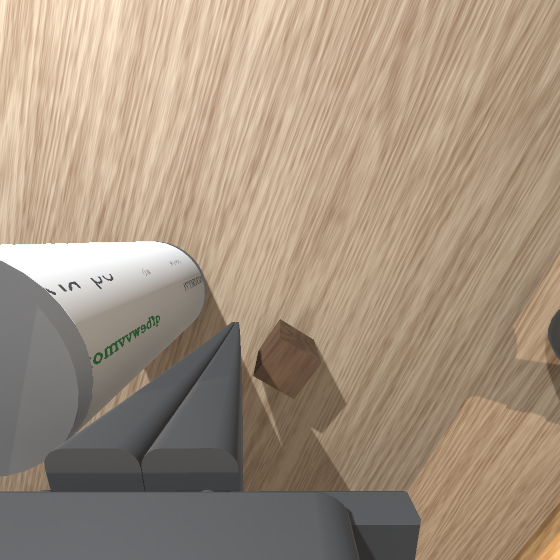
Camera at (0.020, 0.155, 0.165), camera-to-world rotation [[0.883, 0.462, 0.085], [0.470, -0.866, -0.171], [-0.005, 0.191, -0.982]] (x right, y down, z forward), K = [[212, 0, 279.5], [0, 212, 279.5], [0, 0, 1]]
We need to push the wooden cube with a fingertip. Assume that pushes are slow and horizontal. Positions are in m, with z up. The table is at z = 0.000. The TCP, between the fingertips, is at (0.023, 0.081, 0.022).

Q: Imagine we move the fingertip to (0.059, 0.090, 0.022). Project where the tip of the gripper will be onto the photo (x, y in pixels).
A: (286, 345)

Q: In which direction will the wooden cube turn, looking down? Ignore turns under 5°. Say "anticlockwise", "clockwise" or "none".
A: clockwise

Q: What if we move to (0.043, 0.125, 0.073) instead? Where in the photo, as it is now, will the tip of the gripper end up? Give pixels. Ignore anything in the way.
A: (293, 321)

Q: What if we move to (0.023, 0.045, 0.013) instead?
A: (218, 365)

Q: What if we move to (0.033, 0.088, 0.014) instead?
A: (253, 325)
